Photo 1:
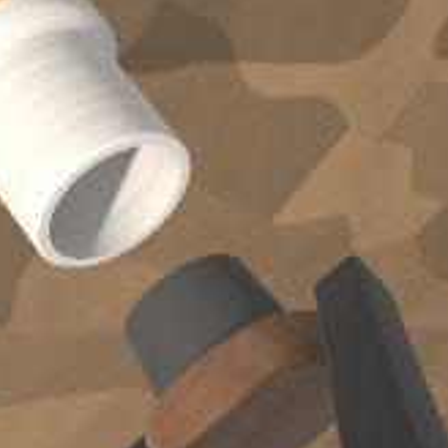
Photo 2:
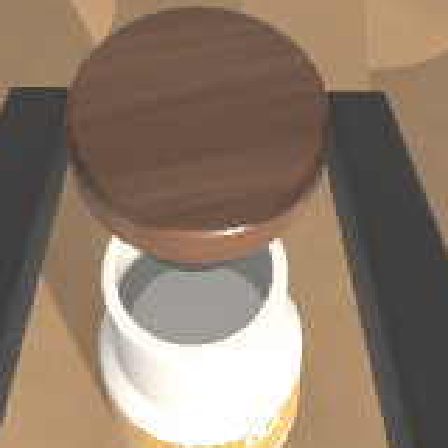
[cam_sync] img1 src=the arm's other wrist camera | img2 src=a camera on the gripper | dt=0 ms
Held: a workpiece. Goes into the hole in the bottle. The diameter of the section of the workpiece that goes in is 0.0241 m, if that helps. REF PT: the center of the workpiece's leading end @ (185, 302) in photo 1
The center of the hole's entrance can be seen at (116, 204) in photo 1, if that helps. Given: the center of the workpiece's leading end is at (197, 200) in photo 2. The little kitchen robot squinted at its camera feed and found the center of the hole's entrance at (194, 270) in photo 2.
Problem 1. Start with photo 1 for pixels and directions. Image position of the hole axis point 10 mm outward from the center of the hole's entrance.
(149, 246)

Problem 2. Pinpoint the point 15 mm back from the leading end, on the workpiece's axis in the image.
(236, 375)

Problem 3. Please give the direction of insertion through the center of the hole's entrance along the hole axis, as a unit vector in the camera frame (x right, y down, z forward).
[-0.59, -0.72, 0.38]

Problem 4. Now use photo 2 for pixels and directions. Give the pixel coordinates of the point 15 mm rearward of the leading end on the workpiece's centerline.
(198, 151)

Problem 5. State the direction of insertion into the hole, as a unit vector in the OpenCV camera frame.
[0.00, 0.56, 0.83]

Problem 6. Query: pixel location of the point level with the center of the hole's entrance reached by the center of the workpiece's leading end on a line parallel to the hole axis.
(202, 262)

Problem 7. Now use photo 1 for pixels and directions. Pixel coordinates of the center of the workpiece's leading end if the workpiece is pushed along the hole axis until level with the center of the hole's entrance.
(115, 211)

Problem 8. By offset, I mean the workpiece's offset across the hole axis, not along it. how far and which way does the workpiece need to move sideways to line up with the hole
0.9 mm right

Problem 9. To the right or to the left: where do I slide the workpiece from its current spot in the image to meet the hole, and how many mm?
To the right, 0.9 mm

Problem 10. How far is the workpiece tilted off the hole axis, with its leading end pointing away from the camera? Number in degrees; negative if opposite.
1

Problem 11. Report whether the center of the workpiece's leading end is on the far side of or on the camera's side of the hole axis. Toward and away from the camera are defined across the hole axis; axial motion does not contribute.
far side

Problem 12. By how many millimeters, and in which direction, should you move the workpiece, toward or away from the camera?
1.5 mm toward the camera

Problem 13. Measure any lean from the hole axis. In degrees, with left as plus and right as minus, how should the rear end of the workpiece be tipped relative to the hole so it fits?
-3°

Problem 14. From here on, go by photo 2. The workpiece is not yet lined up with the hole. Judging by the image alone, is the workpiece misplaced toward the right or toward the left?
Toward the right

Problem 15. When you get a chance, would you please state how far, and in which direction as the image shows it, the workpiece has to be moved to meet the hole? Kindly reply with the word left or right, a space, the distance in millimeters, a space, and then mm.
left 1.4 mm

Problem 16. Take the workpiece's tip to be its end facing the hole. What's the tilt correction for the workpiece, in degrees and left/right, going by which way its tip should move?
2° right

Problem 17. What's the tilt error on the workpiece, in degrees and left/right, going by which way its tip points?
2° left
